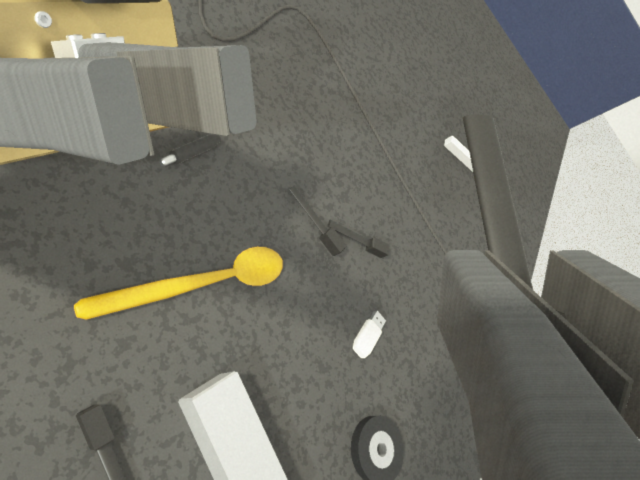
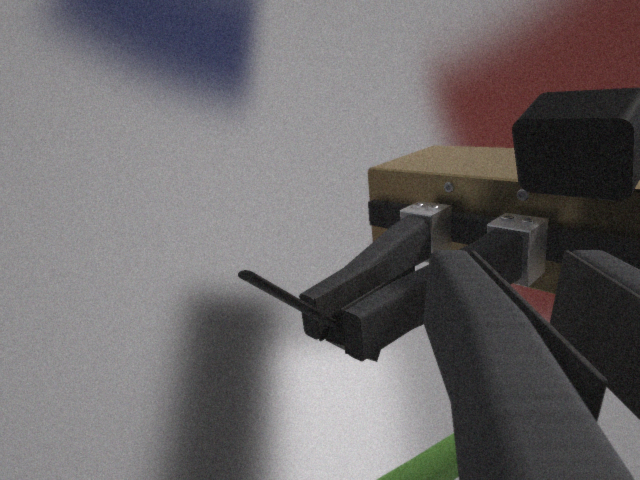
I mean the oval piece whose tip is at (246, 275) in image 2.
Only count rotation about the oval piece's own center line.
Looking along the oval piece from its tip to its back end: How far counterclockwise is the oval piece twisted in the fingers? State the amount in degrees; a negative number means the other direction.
7.1
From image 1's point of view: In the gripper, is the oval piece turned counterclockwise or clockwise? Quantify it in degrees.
clockwise, 7.1°
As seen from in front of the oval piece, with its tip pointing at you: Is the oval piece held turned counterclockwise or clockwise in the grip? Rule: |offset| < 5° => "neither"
counterclockwise
